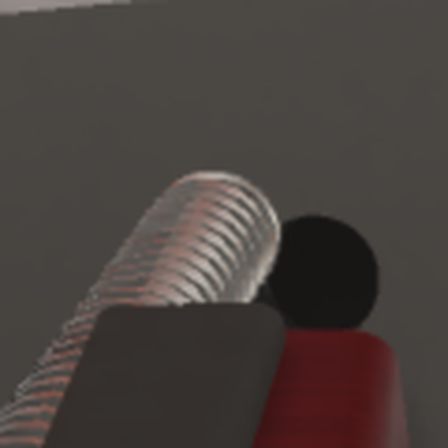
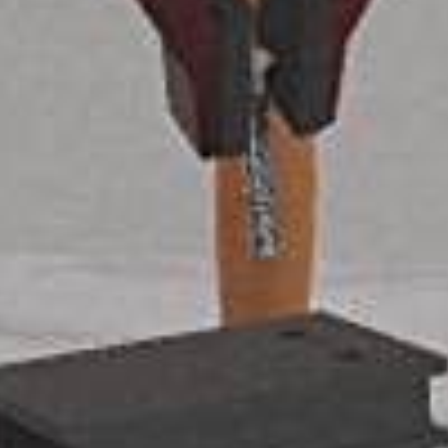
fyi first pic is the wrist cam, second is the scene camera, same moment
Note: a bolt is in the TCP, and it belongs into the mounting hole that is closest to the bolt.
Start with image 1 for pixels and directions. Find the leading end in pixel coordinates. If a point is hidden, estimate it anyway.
(216, 229)
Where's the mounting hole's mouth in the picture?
(312, 281)
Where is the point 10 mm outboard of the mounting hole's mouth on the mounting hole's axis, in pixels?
(301, 288)
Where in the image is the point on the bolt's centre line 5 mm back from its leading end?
(189, 270)
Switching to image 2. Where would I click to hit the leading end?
(265, 248)
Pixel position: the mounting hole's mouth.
(291, 334)
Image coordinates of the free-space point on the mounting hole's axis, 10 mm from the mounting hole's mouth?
(288, 286)
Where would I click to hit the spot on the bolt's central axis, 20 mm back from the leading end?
(258, 165)
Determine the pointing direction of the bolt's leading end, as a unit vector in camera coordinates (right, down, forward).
[-0.04, 0.80, 0.60]
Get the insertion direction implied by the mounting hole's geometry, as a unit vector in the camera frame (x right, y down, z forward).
[0.01, 0.96, 0.26]
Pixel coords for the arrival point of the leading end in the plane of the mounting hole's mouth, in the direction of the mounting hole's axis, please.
(270, 333)
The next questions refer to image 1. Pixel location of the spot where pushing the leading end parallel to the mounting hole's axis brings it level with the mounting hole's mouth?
(245, 224)
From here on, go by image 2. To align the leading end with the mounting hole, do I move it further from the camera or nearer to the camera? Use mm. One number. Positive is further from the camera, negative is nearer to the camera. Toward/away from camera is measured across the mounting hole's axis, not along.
-1.5
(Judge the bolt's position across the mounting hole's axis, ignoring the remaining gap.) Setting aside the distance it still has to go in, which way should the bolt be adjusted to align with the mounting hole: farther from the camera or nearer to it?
Nearer
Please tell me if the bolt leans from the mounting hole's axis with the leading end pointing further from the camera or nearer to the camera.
Further
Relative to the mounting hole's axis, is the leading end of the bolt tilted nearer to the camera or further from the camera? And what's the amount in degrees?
22° further
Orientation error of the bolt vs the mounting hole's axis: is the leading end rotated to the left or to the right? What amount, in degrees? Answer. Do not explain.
1° right
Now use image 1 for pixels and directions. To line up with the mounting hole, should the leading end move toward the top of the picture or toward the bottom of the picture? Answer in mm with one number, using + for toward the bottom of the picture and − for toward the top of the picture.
+2.9
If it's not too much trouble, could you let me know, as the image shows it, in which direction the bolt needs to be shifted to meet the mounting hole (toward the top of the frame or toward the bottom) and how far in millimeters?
Toward the bottom of the frame, 2.9 mm
